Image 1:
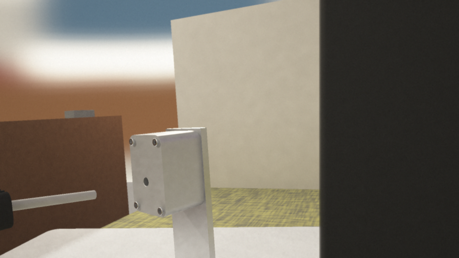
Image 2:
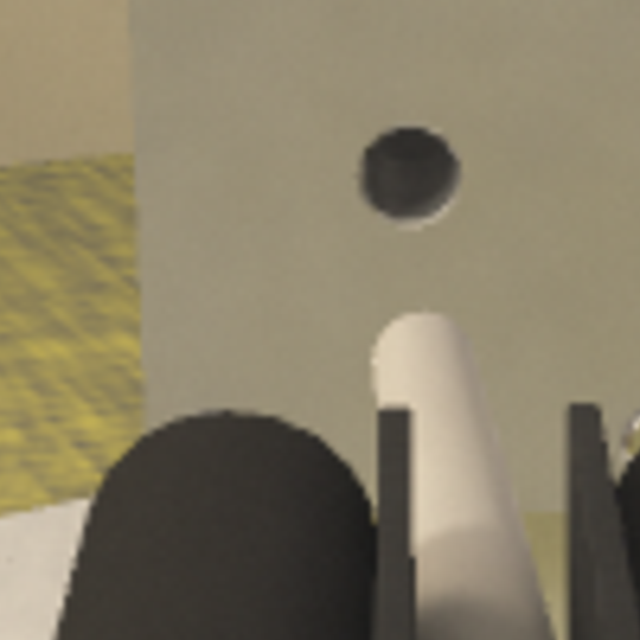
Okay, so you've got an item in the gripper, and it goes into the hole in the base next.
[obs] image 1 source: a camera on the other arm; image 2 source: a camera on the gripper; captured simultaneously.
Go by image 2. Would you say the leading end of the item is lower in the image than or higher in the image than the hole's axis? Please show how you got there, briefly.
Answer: Tip at (424, 362), hole at (409, 175)
Gap along the axis ≈ 44.5 mm
Pushed straight in, it lands at (418, 185)
Its miss has a component of 10.2 px down in the image
Scale that way ≈ 13.05 px/mm
Offset = 10.2 / 13.05 = 0.8 mm
=> lower
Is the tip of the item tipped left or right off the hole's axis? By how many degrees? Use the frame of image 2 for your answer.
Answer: left, 2°
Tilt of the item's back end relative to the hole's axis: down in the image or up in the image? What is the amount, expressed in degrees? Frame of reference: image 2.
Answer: up, 5°
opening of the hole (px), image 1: (145, 181)
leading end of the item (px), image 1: (94, 194)
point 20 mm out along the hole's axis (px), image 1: (124, 186)
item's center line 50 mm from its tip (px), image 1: (18, 204)
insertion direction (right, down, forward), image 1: [0.68, -0.07, 0.73]
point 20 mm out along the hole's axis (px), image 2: (410, 245)
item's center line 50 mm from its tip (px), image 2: (470, 589)
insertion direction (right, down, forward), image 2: [-0.02, -0.28, 0.96]
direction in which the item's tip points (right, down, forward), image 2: [-0.05, -0.19, 0.98]
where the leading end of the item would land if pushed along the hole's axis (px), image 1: (146, 182)
